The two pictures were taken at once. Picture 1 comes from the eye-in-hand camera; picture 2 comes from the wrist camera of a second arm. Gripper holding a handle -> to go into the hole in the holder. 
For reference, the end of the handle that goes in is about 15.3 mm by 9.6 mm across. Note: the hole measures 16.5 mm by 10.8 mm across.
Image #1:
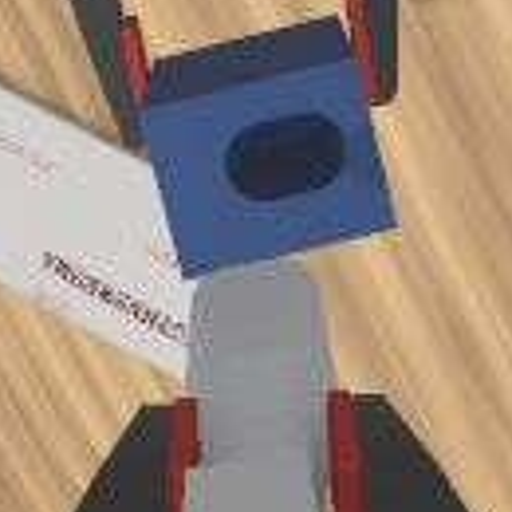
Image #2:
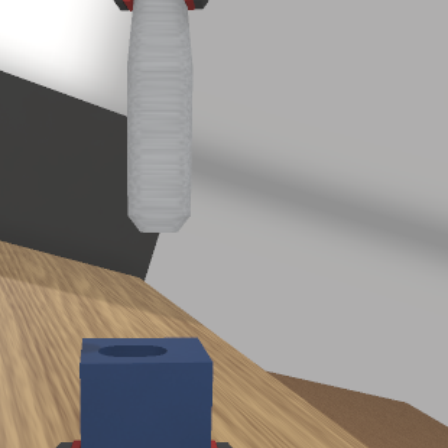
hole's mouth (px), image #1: [286, 157]
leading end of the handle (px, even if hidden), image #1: [255, 292]
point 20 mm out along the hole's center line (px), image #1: [290, 190]
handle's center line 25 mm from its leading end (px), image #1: [259, 360]
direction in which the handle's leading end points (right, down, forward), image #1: [-0.05, -0.17, 0.98]
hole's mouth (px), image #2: [132, 350]
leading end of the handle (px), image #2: [159, 231]
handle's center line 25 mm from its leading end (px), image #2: [159, 125]
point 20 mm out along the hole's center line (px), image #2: [133, 267]
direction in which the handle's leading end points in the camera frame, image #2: [0.00, 0.98, 0.20]
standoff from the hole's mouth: 27 mm
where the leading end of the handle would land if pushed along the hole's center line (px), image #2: [157, 341]
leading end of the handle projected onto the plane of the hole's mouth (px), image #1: [253, 235]
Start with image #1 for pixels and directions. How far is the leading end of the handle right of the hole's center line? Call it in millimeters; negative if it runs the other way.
-4
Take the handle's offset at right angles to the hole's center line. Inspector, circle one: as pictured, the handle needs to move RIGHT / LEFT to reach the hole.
Right
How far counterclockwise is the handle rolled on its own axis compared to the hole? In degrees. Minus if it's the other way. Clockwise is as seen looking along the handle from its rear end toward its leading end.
-3.7
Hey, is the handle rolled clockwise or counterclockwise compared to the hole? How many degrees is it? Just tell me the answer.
3.7° clockwise
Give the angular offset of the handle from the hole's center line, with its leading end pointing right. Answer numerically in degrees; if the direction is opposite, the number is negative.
-0.5
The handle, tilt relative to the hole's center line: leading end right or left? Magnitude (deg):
0.5° left
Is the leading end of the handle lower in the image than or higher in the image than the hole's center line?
lower
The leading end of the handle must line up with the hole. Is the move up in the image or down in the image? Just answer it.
up
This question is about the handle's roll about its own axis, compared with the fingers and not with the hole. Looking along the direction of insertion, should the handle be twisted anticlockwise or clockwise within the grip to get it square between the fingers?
clockwise
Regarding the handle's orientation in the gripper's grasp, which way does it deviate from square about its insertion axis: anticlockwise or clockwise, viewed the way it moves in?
Anticlockwise
